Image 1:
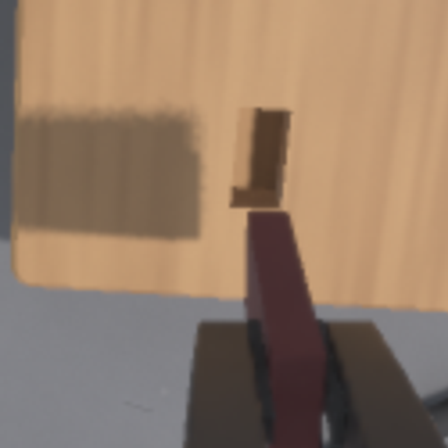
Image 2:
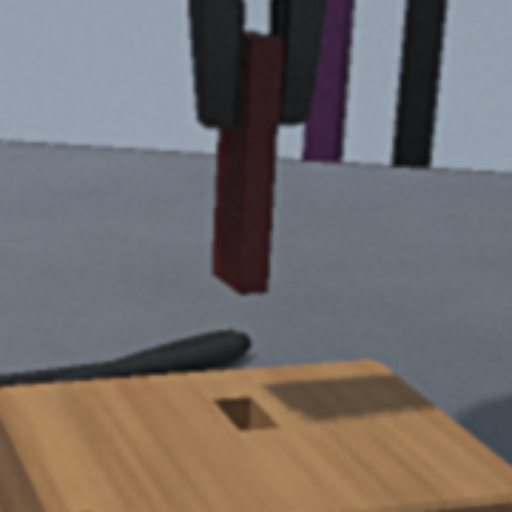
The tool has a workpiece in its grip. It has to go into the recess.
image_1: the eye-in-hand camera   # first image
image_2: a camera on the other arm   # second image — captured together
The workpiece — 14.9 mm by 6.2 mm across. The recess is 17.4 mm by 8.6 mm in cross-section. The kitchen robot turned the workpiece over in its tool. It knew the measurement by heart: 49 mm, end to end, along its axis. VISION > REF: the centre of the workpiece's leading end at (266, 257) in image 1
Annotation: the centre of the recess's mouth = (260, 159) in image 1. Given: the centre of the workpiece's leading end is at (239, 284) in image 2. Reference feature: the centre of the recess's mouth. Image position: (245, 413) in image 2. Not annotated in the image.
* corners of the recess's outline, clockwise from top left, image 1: (238, 106), (291, 110), (281, 210), (229, 207)
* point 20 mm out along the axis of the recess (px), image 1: (269, 199)
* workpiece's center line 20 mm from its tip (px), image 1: (276, 313)
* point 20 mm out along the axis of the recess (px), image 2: (250, 318)
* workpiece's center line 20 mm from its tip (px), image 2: (244, 185)
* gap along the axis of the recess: 24.7 mm
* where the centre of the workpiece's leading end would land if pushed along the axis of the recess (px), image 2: (233, 399)
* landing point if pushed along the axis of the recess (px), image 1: (255, 203)
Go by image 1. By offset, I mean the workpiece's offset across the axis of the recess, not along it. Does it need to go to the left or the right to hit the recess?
right
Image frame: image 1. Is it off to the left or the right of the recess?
left
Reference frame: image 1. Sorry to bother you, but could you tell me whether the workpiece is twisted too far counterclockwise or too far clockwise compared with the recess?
Counterclockwise
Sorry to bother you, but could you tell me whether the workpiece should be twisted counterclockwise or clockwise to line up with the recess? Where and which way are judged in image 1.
Clockwise
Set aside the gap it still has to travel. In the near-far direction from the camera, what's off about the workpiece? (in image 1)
It's too far from the camera.
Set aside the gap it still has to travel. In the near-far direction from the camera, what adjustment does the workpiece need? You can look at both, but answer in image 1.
Move it nearer the camera.
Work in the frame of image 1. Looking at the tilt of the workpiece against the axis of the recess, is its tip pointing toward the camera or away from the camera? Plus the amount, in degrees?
0 degrees
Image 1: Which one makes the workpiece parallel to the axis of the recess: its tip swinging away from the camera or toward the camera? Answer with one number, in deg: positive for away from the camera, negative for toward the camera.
0
